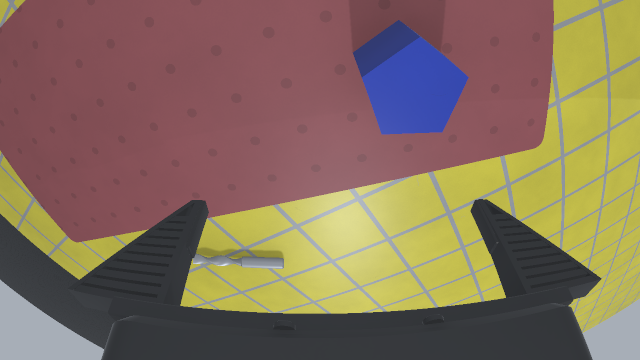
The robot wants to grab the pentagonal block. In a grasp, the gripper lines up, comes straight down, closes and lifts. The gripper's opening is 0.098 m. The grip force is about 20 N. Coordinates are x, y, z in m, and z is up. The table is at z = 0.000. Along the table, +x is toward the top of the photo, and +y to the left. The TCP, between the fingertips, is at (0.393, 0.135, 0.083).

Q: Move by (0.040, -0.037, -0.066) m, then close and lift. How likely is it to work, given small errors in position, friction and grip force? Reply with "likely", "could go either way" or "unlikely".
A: unlikely
